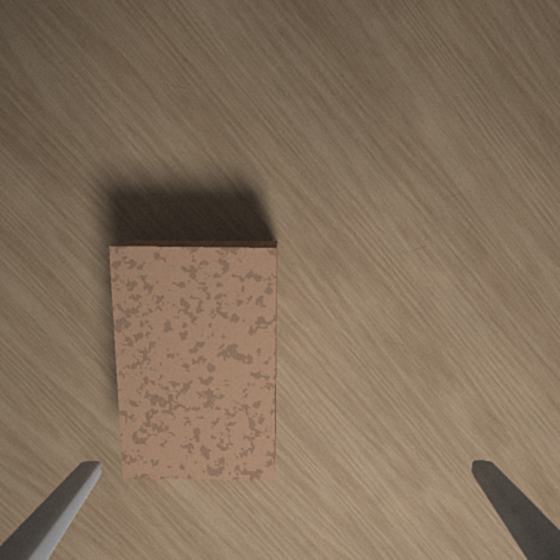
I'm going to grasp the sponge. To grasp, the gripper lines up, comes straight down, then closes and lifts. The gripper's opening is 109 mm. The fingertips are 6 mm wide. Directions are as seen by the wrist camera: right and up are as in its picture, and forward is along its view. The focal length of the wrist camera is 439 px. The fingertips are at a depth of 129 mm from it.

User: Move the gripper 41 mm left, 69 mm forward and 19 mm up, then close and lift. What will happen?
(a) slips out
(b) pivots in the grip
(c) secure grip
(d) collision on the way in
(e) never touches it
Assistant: c

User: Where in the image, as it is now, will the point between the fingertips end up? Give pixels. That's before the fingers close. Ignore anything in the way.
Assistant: (191, 359)

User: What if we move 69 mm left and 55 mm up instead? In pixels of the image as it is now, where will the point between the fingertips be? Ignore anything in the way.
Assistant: (51, 280)

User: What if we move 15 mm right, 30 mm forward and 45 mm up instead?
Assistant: (327, 308)
